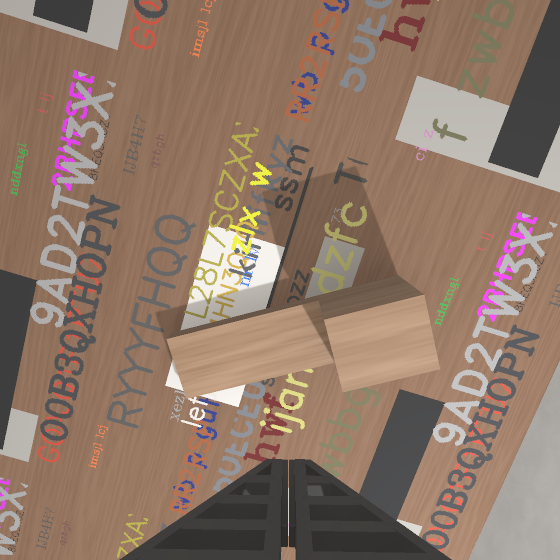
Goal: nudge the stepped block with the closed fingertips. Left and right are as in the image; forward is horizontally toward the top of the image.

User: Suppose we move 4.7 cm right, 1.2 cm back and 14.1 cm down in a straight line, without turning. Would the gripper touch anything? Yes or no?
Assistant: Yes
